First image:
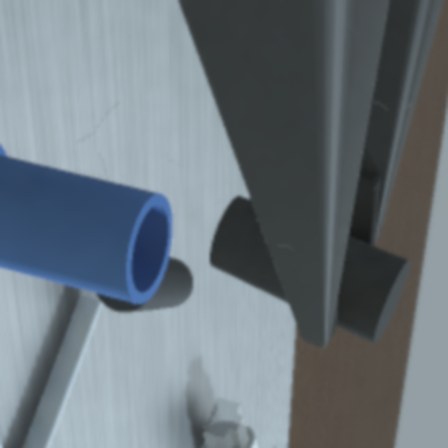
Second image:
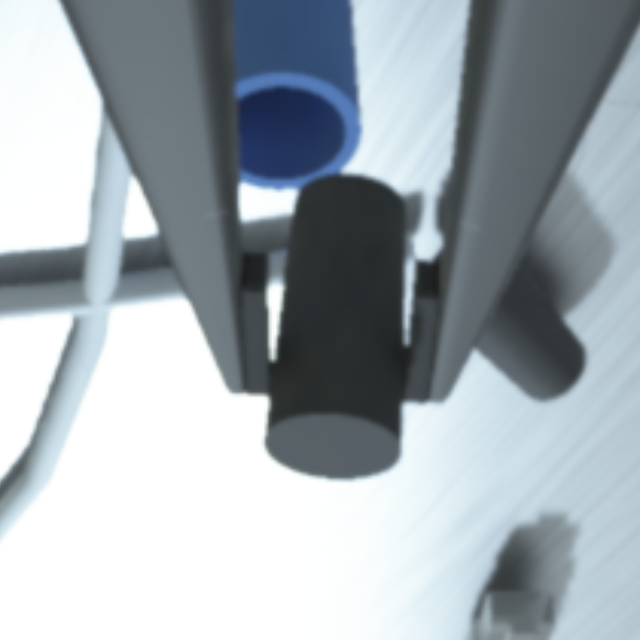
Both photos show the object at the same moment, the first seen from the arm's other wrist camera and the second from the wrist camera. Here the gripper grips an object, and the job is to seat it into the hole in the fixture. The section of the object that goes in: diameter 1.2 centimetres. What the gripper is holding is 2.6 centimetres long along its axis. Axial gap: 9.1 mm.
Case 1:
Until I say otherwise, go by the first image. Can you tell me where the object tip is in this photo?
(226, 231)
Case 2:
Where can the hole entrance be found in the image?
(150, 249)
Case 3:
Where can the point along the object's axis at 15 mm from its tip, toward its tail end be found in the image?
(321, 272)
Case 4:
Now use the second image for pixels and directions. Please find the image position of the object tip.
(350, 207)
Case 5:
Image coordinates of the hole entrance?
(281, 134)
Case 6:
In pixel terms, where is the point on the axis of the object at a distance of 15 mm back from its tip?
(340, 343)
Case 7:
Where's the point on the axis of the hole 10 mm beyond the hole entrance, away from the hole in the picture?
(285, 213)
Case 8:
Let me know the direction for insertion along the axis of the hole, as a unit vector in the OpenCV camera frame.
[-0.06, -0.89, 0.46]
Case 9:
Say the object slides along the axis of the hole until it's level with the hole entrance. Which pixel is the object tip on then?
(344, 136)
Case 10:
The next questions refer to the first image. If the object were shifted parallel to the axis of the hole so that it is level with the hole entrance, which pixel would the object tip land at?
(167, 216)
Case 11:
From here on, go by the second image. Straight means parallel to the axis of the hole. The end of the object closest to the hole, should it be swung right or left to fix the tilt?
It should be swung left.
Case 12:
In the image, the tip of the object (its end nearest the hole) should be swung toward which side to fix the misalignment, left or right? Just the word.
left
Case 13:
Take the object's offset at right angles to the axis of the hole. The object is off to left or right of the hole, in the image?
Right
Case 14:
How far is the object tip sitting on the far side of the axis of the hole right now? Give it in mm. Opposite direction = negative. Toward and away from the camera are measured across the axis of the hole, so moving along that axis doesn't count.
1
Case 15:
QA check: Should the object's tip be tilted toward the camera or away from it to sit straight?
The tip should be tilted 6° away from the camera.
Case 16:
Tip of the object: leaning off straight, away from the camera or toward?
Toward
